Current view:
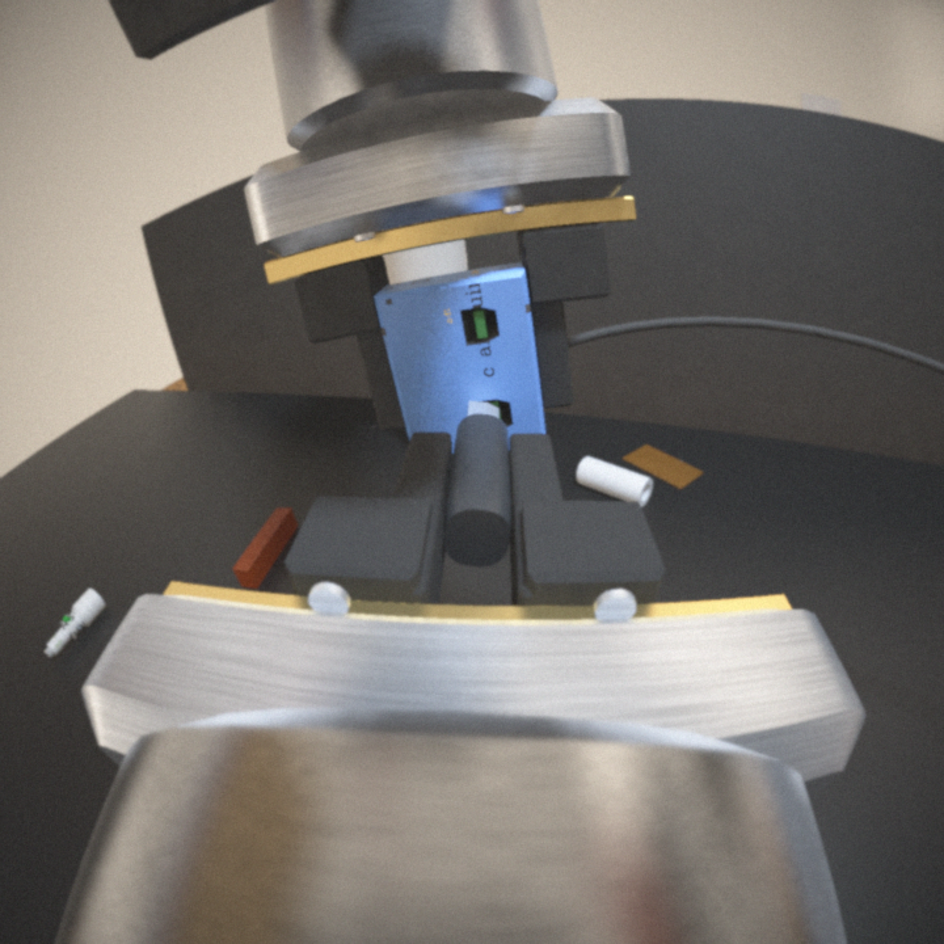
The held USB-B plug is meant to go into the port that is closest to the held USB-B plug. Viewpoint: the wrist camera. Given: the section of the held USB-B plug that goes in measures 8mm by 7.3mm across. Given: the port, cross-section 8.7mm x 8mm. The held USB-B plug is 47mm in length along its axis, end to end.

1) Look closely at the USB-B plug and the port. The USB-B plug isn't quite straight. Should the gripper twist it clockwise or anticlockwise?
anticlockwise
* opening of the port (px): [495, 415]
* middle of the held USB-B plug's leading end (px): [482, 416]
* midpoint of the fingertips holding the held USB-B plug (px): [480, 461]
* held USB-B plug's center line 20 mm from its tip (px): [480, 457]
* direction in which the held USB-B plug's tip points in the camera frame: [0.04, -0.53, 0.85]
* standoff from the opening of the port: 0.2 mm
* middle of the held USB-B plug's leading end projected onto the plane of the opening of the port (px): [482, 416]
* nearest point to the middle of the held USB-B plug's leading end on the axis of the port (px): [495, 415]
